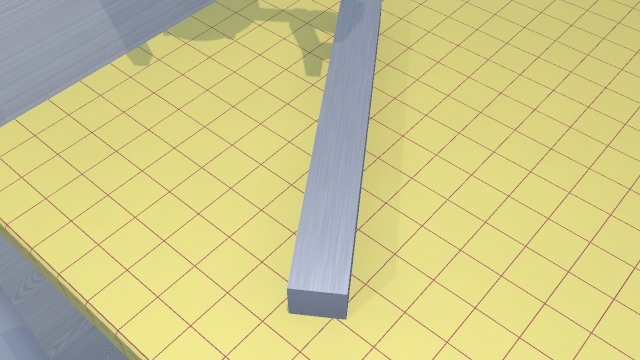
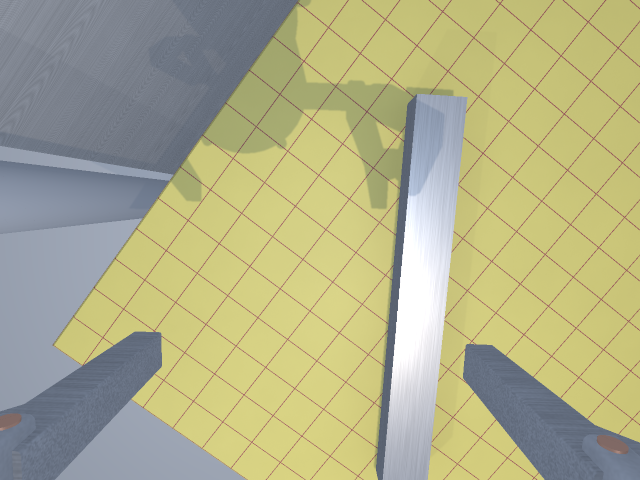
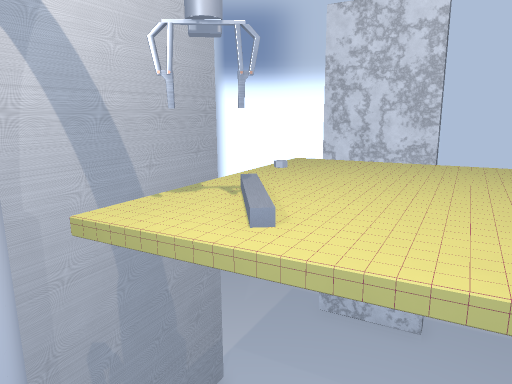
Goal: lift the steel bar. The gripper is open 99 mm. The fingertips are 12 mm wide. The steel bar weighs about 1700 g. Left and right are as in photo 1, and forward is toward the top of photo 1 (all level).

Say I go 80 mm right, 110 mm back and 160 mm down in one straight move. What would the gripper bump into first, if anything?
The table
